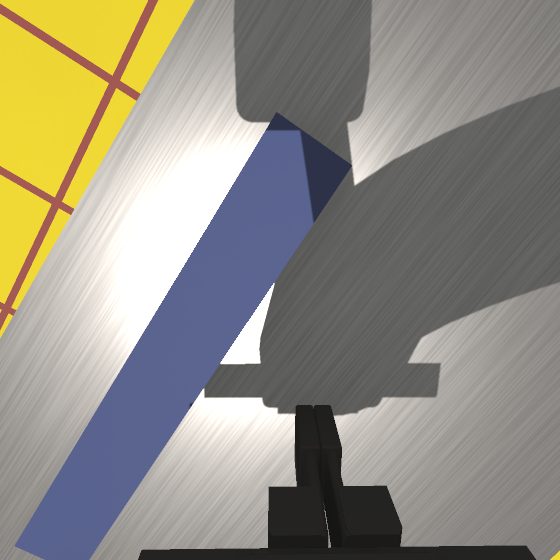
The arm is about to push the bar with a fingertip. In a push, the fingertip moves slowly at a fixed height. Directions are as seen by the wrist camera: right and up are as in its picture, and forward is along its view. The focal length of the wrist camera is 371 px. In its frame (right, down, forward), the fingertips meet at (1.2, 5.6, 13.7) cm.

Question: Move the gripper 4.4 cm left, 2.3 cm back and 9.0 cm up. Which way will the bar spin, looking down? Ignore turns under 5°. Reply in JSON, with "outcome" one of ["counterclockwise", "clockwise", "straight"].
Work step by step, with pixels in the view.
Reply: The push goes from (312, 432) to (176, 173).
In the view, it goes mostly up.
The center of mass is at (170, 364). Projected to the push's height, it's at (168, 368).
The push's line passes right of the center of mass.
Pushing up, right of the center of mass, turns it counterclockwise.
Answer: {"outcome": "counterclockwise"}

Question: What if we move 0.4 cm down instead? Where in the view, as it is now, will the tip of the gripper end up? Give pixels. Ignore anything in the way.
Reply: (312, 444)
